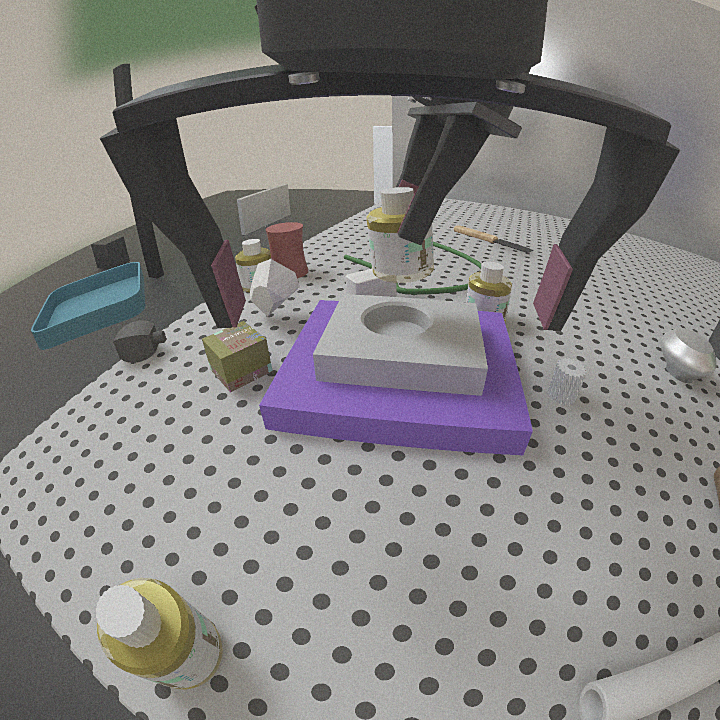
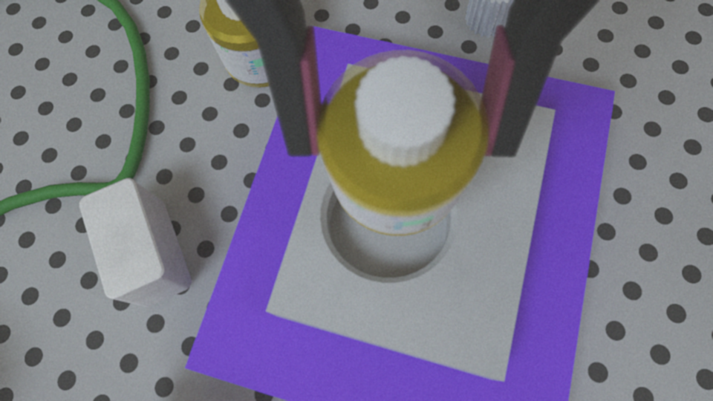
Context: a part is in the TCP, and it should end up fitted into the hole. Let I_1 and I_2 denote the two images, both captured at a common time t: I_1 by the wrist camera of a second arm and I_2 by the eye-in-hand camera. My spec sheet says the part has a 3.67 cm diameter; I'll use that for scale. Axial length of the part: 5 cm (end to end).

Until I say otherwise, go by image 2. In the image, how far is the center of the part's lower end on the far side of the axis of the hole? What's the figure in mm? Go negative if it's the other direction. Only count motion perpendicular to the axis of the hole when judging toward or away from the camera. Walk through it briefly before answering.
Image 2: leading end at (397, 172), hole at (388, 214)
Image 1: leading end at (403, 271), hole at (397, 317)
Let g be the gap along the axis, d the offset away from image 2's camera, and s the offset to the right in image 2
s ≈ 1.8 mm
In image 2 it looks 11.9 mm out along the axis: 0.28 g + 0.96 d - 0.02 s = 11.9
In image 1 it looks 27.8 mm out along the axis: 0.88 g + 0.05 d - 0.48 s = 27.8
Solving: g = 32.4 mm, d = 3.0 mm
Answer: 3.0
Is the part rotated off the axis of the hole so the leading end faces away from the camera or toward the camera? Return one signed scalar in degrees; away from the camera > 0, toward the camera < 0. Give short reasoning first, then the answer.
If it were straight, the part would be seen about 21° from end-on
It's seen about 16° from end-on
Its tail end leans 21 - 16 = 5° toward the camera, so its leading end points away from the camera
Answer: 5
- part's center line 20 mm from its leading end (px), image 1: (401, 240)
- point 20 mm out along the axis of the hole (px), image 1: (397, 289)
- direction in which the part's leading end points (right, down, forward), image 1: [0.12, 0.81, 0.58]
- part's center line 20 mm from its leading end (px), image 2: (399, 150)
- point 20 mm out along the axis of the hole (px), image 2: (389, 196)
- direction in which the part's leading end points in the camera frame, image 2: [0.05, 0.22, 0.98]
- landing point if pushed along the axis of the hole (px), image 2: (394, 206)
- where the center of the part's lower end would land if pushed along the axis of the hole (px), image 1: (401, 318)
